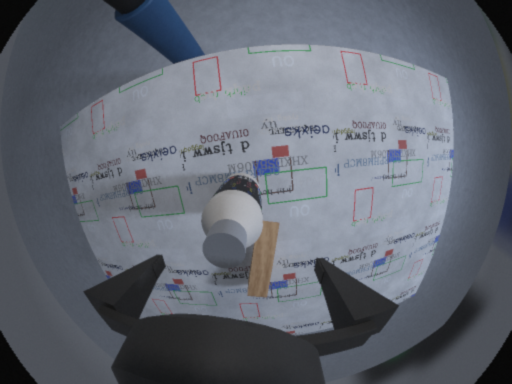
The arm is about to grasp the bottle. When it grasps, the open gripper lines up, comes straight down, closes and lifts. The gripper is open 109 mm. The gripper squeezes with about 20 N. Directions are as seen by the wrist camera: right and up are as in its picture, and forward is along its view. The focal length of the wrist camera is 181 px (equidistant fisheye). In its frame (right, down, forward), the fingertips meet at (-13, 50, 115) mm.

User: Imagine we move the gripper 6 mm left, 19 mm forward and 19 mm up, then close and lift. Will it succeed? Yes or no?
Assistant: Yes

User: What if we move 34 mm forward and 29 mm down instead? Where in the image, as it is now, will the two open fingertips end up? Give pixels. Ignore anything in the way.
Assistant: (184, 276) and (301, 278)

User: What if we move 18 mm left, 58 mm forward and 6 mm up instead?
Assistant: (173, 234) and (279, 237)
